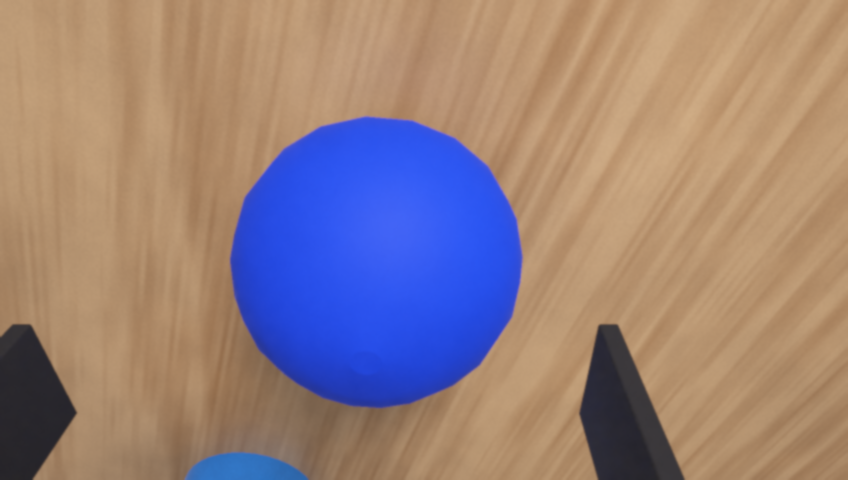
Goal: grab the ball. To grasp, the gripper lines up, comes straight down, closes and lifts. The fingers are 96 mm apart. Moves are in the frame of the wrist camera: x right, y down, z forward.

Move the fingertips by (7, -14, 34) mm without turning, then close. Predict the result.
It's held firmly, and lifts cleanly.
